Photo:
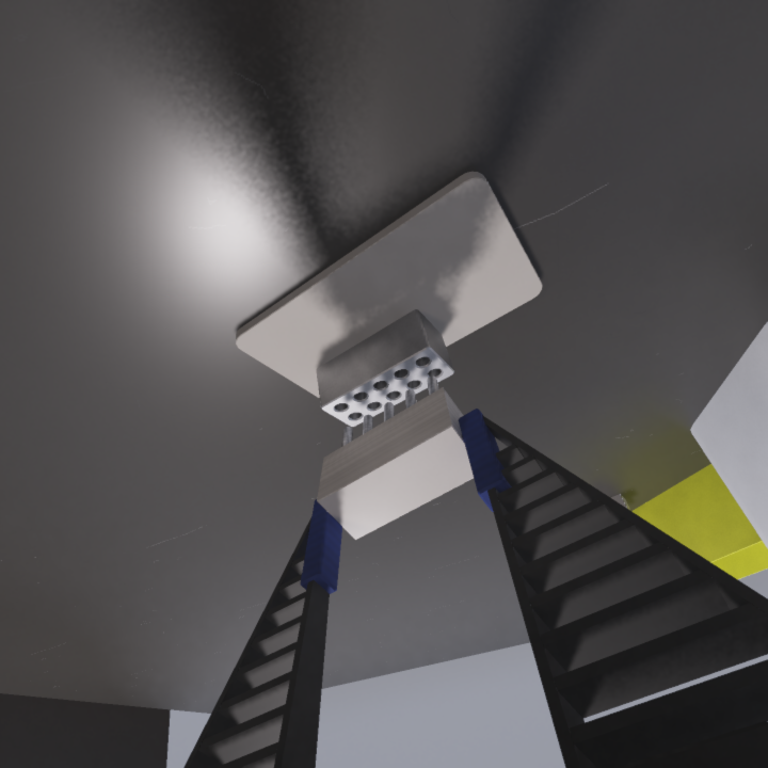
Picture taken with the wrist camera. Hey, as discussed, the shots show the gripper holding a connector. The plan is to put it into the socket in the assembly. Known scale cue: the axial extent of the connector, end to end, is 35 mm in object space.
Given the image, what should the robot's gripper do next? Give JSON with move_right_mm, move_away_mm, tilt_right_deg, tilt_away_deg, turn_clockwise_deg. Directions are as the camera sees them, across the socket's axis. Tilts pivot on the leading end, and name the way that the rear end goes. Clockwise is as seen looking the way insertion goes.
{"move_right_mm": -0.9, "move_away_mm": -1.7, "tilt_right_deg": 5, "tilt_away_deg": 26, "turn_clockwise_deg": -1}
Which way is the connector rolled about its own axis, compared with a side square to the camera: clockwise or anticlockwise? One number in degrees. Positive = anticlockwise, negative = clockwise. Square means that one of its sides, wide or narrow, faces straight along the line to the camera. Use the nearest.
+31
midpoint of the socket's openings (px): (387, 391)
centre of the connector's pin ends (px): (396, 415)
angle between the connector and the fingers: 0°
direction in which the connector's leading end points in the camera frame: [-0.01, -0.47, 0.88]
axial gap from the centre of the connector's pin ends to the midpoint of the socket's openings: 8.7 mm
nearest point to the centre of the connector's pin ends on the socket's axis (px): (392, 413)
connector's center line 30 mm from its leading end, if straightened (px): (417, 503)
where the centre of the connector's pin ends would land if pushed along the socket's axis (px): (390, 393)
